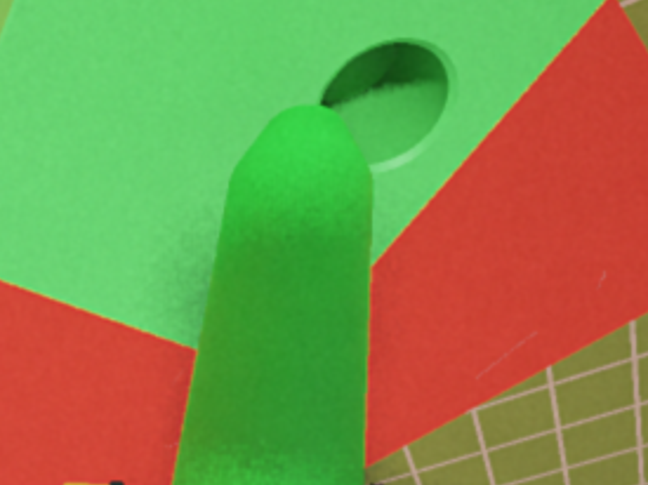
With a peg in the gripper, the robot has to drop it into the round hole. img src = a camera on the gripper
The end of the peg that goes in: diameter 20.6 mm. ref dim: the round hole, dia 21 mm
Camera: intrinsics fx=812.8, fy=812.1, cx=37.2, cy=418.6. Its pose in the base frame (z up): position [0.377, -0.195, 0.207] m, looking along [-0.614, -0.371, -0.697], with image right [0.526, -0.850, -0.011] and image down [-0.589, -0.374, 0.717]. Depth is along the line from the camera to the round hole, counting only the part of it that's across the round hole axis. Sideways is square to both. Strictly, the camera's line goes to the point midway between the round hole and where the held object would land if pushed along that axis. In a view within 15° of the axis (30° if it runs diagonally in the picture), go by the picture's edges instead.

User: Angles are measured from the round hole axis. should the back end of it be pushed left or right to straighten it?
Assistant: right
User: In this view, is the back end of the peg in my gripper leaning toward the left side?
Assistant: Yes
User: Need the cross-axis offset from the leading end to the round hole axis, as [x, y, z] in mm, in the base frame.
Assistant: [8.4, -13.0, 0.0]
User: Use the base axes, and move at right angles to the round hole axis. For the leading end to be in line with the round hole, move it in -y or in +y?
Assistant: -y
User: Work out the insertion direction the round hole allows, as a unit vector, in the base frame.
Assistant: [0.00, 0.00, -1.00]
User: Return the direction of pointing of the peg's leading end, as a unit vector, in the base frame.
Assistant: [0.26, -0.12, -0.96]
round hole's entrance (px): (383, 110)
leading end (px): (304, 142)
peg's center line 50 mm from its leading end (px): (276, 387)
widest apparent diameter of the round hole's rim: 145 px
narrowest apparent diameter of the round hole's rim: 107 px
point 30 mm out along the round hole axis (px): (445, 206)
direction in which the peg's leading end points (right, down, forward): [0.25, -0.79, 0.56]
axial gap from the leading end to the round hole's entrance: 10.8 mm
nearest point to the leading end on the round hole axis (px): (403, 141)
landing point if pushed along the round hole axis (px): (290, 111)
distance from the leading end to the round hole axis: 15.4 mm
